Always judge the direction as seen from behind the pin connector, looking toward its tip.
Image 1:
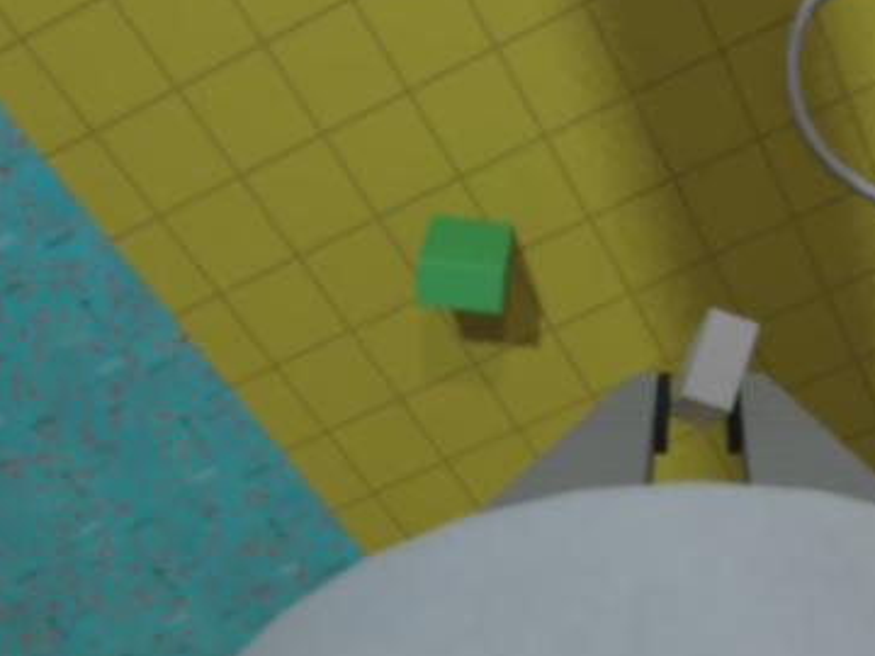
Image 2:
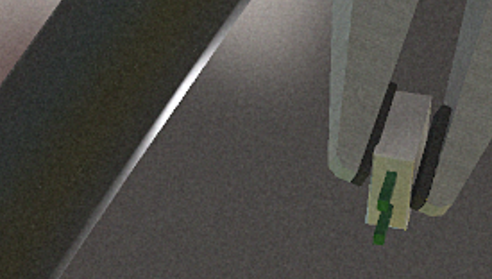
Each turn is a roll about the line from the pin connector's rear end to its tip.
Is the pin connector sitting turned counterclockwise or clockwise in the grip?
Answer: clockwise
